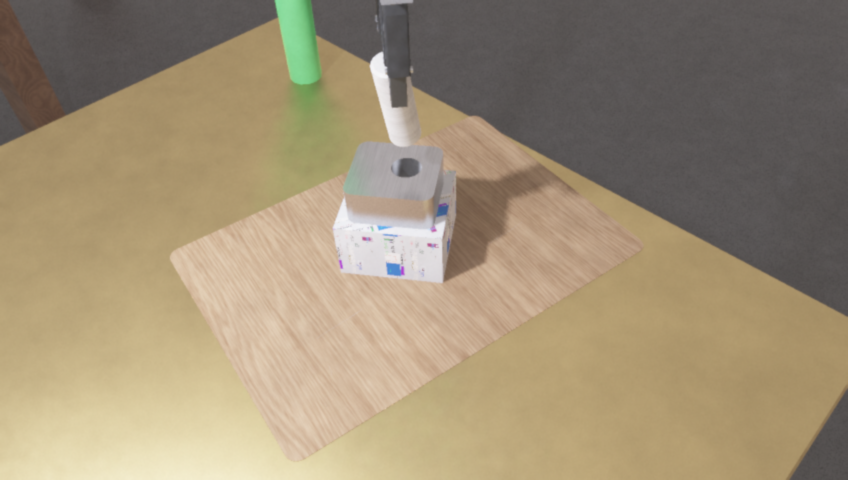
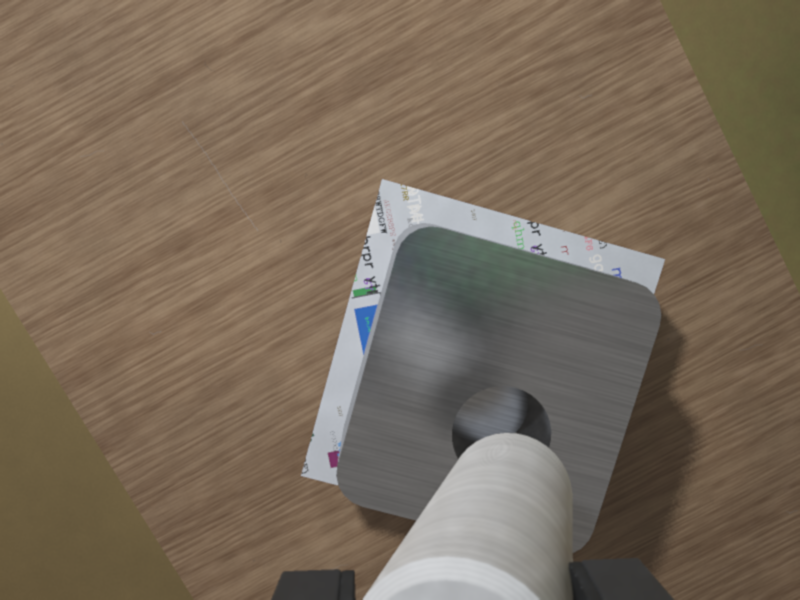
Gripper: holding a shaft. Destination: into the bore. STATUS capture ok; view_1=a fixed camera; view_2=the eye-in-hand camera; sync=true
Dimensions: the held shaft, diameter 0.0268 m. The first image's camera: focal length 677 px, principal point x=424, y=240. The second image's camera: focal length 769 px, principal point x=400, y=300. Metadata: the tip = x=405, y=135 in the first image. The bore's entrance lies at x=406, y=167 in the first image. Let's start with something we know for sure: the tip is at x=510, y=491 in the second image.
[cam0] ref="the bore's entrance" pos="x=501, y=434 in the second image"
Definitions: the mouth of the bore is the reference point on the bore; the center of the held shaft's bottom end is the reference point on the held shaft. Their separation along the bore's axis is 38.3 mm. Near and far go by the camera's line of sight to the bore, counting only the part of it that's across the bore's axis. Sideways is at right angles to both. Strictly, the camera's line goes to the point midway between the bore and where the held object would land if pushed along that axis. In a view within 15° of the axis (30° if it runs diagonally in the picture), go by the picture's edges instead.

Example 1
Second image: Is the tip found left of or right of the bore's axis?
left

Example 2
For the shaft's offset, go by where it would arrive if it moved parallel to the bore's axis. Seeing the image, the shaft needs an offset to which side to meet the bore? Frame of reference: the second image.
The right

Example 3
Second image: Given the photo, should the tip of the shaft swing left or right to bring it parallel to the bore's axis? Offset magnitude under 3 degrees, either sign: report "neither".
left

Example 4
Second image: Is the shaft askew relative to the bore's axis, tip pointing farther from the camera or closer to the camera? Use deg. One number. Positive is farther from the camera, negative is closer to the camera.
+12
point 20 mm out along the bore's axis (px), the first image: x=405, y=149
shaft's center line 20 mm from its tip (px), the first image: x=402, y=120
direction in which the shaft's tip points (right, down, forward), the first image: [0.12, 0.48, 0.87]
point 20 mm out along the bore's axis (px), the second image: x=514, y=459
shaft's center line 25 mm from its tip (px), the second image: x=500, y=524
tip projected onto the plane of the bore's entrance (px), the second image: x=486, y=439
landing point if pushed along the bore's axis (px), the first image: x=408, y=170
